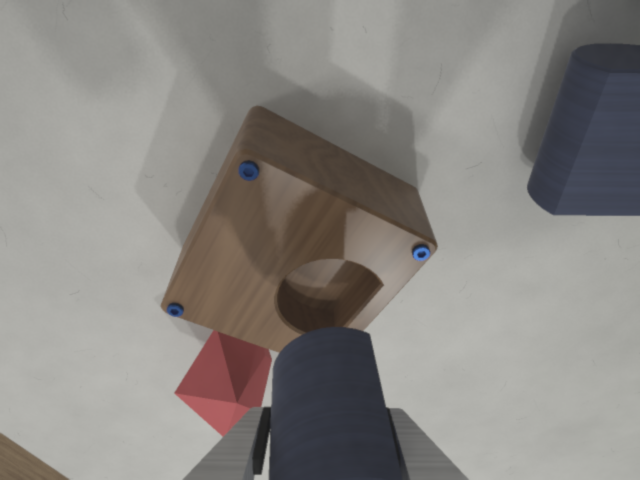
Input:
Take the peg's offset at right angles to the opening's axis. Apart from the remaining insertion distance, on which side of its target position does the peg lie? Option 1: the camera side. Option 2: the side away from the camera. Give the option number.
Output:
2
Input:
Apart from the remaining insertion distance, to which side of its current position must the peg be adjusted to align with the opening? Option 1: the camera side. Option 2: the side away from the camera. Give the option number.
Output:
1
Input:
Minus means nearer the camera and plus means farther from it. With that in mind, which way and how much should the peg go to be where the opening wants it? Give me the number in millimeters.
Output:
-2.9 mm
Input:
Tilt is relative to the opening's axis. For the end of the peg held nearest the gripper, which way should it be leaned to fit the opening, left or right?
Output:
left
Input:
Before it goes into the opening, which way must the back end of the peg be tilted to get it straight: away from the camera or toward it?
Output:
The back end must be tilted 5° away from the camera.
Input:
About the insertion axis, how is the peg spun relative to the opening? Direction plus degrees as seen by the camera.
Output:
CCW 30°
